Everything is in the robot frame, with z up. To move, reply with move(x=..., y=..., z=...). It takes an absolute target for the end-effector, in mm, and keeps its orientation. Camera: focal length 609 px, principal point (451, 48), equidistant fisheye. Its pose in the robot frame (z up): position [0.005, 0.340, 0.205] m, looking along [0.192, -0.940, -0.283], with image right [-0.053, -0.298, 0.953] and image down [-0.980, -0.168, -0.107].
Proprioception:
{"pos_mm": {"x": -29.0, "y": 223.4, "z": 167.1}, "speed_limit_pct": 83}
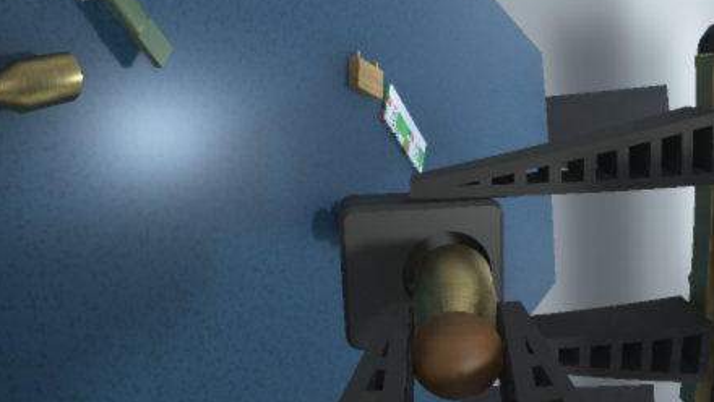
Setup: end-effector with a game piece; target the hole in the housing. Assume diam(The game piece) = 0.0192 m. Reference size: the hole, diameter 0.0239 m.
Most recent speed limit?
83%
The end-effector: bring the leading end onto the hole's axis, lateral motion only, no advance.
move(x=-30.0, y=223.3, z=167.0)
